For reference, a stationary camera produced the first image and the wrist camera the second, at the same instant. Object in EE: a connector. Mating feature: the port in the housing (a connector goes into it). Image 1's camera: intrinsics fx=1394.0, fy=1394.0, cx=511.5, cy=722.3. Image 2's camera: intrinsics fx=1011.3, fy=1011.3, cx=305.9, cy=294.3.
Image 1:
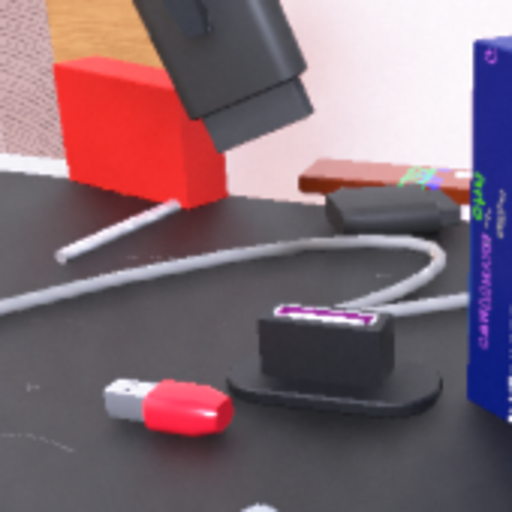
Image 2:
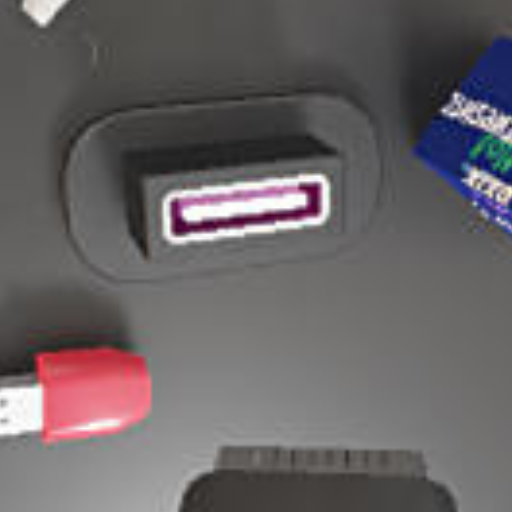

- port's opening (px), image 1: [325, 314]
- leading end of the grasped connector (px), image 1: [266, 133]
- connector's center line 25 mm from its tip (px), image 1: [214, 20]
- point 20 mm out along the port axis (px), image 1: [322, 236]
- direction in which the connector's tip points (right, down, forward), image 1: [0.37, 0.78, 0.50]
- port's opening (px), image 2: [247, 208]
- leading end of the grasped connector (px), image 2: [321, 467]
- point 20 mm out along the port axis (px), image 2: [292, 250]
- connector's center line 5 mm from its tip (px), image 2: [319, 492]
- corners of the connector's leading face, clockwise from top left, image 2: [218, 443], [425, 450], [422, 491], [219, 484]
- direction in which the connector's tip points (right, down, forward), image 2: [0.05, -0.42, 0.91]
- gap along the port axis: 48 mm
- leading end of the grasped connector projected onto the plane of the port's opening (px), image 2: [211, 315]
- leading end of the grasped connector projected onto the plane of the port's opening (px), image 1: [279, 335]
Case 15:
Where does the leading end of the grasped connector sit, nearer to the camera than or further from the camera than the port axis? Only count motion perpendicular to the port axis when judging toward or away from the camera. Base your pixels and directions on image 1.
nearer
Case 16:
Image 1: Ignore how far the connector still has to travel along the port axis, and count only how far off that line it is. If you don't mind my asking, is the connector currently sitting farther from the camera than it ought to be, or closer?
closer
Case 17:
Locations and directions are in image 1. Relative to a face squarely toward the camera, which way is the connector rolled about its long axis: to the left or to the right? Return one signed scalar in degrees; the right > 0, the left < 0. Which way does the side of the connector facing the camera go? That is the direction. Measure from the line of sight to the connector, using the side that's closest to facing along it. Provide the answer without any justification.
-24
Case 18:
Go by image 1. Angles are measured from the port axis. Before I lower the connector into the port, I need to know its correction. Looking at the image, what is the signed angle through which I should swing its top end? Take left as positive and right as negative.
-23°
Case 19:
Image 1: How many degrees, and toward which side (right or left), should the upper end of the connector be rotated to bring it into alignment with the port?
23° to the right
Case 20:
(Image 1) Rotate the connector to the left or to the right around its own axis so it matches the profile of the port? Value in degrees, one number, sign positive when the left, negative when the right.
0
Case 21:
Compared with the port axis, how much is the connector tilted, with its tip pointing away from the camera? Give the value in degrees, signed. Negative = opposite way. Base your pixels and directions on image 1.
-6
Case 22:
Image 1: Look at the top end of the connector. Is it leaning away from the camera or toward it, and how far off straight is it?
Away from the camera, 6 degrees
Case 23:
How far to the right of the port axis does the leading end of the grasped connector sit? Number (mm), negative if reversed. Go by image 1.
-12
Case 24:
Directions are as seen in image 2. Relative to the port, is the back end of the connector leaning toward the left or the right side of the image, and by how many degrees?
Toward the left side, 24 degrees
